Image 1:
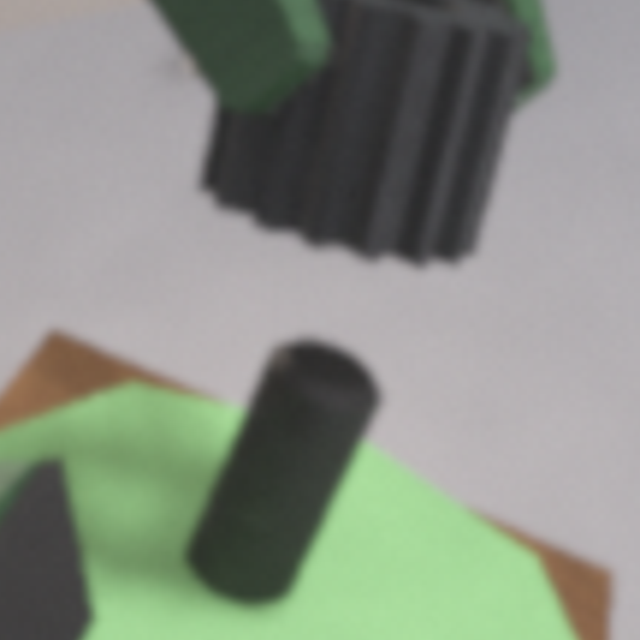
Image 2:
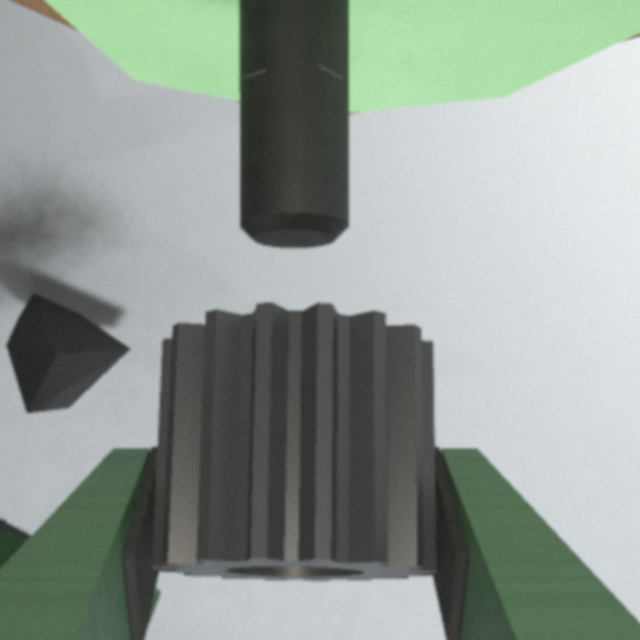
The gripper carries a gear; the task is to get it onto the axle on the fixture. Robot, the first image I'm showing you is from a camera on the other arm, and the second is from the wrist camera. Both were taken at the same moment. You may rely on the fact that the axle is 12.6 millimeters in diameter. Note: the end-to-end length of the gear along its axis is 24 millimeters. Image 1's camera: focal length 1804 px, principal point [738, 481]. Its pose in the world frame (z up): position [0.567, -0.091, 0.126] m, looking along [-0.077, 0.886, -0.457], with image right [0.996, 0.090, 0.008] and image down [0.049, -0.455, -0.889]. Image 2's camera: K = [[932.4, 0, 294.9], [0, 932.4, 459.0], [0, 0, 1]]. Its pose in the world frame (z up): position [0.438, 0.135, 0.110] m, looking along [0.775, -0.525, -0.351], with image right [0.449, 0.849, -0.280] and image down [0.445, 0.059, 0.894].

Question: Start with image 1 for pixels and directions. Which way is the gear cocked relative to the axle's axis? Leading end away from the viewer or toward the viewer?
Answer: toward
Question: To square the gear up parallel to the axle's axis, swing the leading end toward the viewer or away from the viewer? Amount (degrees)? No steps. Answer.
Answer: 7° away
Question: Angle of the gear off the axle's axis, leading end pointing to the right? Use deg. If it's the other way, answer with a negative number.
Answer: 10
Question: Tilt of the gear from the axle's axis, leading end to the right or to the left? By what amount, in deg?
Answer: 10° right
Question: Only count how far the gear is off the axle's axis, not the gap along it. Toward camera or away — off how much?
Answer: 4.7 mm away from the camera.
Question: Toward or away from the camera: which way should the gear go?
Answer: Toward the camera
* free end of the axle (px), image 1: [332, 364]
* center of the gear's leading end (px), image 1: [339, 216]
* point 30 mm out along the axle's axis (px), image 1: [447, 110]
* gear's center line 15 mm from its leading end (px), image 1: [372, 73]
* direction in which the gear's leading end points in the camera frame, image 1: [-0.30, 0.90, 0.32]
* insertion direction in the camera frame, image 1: [-0.46, 0.79, 0.39]
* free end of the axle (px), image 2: [294, 239]
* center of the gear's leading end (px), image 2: [297, 350]
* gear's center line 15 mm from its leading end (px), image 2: [295, 489]
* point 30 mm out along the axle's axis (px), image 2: [294, 502]
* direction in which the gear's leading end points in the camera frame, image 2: [0.02, -0.98, 0.20]
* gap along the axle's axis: 13.4 mm
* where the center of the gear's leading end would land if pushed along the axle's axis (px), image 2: [297, 224]
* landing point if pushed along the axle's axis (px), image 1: [291, 324]
